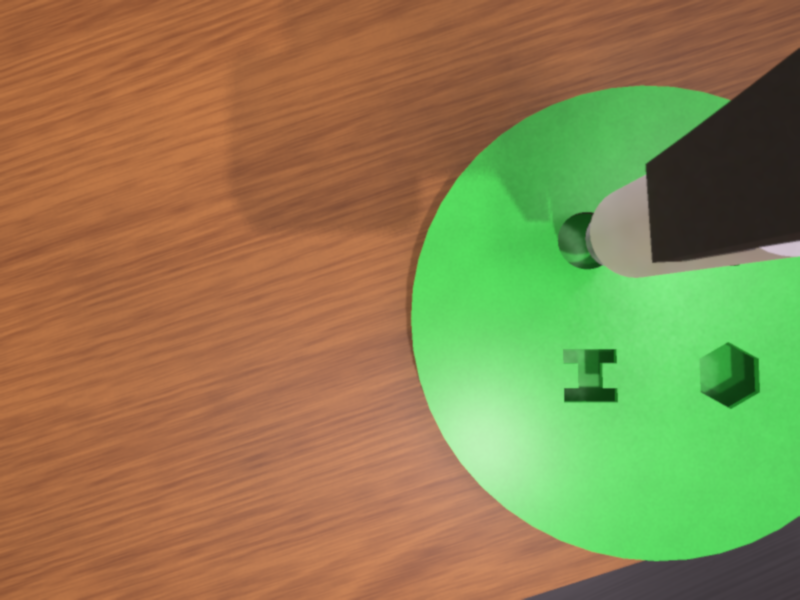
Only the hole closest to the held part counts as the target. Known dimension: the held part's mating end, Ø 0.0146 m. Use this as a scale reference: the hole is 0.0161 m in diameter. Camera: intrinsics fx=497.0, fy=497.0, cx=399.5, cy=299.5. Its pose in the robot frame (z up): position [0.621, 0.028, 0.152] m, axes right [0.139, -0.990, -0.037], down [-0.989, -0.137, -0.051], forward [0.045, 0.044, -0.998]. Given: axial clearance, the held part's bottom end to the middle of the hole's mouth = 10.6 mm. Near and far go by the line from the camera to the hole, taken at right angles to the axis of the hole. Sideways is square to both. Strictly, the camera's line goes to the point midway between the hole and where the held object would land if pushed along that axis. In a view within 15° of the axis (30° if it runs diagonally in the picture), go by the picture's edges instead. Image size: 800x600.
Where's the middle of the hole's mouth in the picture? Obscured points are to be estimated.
(587, 240)

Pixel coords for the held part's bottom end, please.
(613, 239)

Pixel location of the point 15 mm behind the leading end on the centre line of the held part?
(642, 229)

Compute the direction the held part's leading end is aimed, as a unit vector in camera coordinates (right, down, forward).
[-0.02, 0.02, 1.00]

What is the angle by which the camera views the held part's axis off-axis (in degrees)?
25 degrees

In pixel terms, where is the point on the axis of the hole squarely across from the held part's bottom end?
(601, 233)

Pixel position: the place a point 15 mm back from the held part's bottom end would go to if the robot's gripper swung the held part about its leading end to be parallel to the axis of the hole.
(639, 227)

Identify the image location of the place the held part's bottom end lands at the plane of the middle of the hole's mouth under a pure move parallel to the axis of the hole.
(598, 246)

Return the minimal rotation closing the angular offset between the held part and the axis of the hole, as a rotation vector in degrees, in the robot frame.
[-3, 1, 0]

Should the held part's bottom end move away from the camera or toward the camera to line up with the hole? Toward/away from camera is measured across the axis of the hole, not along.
toward

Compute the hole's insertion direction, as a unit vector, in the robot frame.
[0.00, 0.00, -1.00]

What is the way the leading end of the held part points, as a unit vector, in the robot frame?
[0.02, 0.06, -1.00]

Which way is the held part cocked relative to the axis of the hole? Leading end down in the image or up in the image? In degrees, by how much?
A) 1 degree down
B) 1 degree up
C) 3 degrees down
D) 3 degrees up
D

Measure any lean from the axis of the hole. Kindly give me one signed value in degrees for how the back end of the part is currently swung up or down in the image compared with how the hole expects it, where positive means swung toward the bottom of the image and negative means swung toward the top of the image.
+3°

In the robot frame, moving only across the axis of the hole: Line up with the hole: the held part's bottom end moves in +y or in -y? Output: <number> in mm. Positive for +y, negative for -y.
3.1
